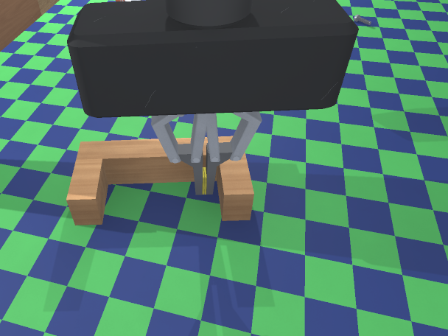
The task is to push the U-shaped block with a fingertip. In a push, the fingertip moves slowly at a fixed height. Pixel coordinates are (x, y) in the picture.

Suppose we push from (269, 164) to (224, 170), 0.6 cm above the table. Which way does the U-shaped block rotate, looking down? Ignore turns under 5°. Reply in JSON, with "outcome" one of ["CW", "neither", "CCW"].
{"outcome": "neither"}
